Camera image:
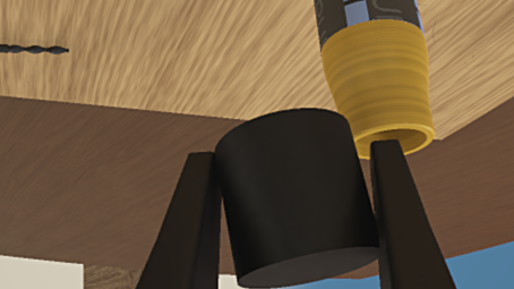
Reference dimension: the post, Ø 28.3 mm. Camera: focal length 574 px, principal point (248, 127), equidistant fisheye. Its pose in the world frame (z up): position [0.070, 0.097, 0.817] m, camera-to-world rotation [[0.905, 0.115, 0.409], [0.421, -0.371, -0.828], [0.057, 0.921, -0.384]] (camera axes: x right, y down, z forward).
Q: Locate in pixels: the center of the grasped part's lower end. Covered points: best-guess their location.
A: (282, 141)
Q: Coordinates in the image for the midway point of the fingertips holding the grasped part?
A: (294, 159)
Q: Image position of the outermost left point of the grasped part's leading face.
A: (216, 157)
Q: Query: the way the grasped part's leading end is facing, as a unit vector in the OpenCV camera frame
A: [-0.18, -0.88, 0.44]
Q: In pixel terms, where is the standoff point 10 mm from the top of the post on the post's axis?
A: (394, 175)
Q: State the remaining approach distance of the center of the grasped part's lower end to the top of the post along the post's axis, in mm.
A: 8.4 mm
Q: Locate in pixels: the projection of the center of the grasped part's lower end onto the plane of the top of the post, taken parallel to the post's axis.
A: (279, 109)
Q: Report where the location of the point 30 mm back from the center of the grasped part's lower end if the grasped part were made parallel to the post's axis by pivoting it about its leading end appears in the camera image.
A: (292, 266)
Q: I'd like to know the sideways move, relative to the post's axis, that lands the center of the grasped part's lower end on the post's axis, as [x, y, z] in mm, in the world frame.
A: [43.2, -11.5, 0.0]
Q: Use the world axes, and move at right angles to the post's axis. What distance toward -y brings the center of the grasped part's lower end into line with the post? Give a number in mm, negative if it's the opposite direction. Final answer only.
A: +11.5
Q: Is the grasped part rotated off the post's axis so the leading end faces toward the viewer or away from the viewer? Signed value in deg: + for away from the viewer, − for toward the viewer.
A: +2
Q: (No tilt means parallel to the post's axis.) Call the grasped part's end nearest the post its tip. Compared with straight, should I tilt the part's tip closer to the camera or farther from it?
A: Closer to the camera.
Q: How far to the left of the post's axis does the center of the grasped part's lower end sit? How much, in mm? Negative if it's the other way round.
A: +28.1
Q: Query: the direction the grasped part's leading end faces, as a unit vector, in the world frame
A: [-0.08, -0.11, -0.99]
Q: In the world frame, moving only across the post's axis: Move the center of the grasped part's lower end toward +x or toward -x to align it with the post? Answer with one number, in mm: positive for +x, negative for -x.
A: +43.2
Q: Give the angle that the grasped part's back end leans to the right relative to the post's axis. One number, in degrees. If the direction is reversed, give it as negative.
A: +7
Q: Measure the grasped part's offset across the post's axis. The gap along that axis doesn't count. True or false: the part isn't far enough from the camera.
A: True
